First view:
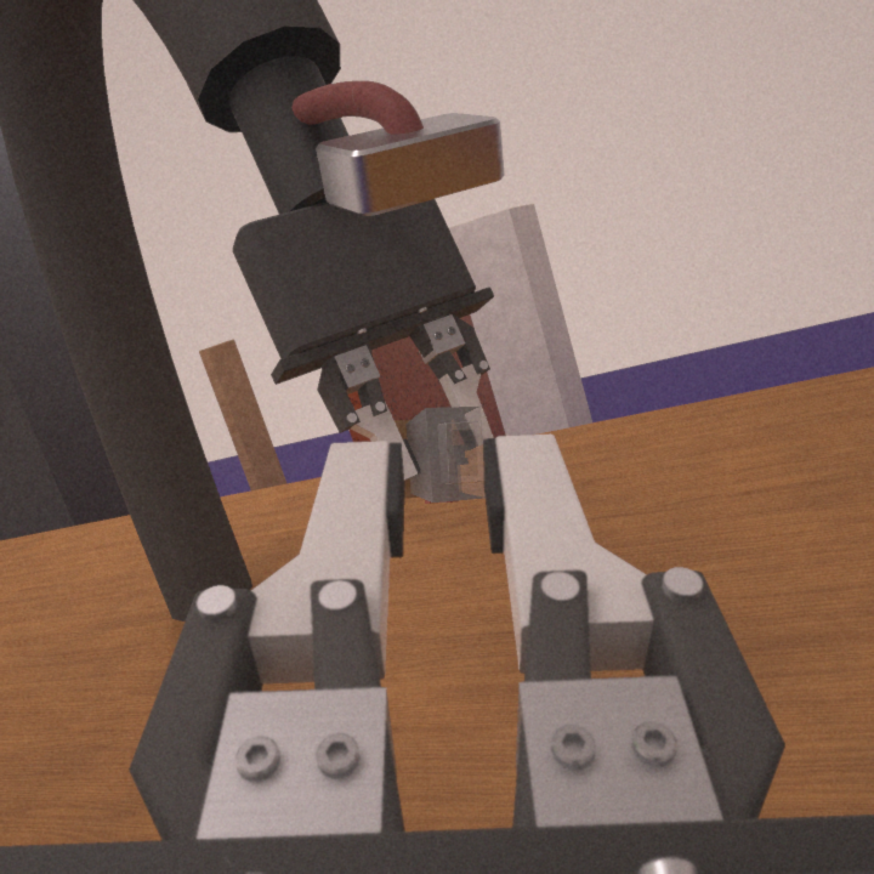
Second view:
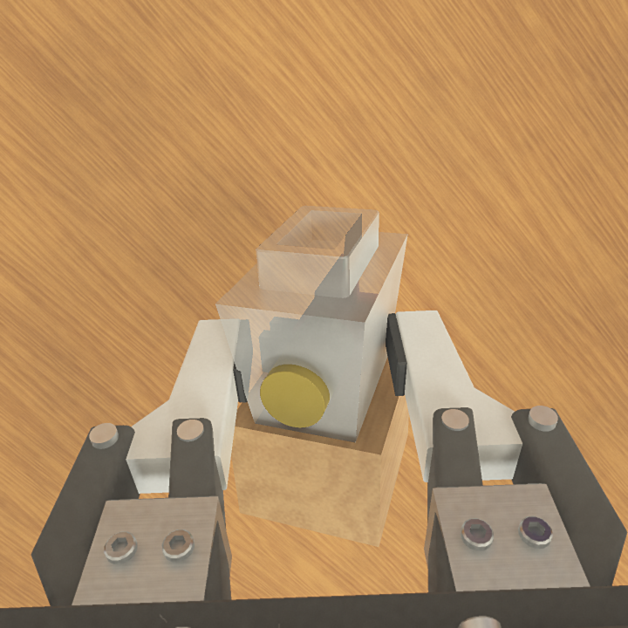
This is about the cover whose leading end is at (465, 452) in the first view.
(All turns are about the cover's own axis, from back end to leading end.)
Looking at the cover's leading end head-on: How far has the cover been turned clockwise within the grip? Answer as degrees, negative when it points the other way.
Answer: 19
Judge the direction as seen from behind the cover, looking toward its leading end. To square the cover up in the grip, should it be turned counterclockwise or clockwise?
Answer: Clockwise
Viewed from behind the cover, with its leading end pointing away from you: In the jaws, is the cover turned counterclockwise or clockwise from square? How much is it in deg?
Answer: Counterclockwise, 19°
